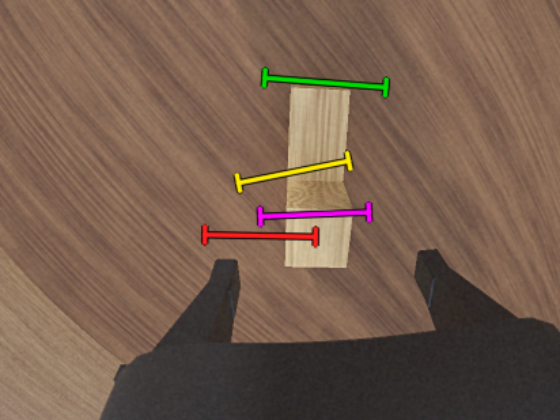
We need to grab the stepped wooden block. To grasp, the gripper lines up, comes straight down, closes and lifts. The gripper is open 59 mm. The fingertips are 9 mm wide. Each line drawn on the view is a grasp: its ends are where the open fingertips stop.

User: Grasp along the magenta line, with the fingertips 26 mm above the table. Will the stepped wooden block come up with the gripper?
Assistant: Yes.
